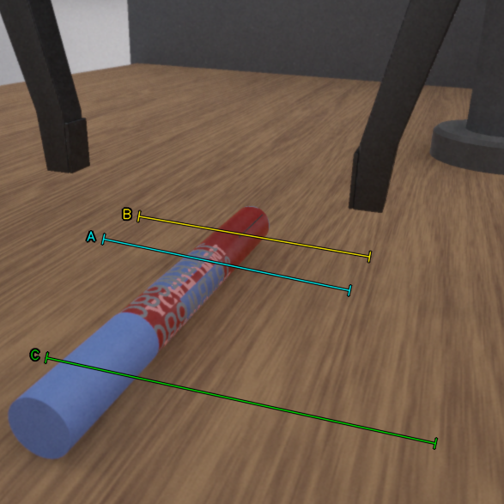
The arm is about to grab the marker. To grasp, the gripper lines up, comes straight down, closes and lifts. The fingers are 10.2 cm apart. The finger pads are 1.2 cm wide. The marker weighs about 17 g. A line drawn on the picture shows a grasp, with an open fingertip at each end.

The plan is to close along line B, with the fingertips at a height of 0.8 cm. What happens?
It's held firmly, and lifts cleanly.
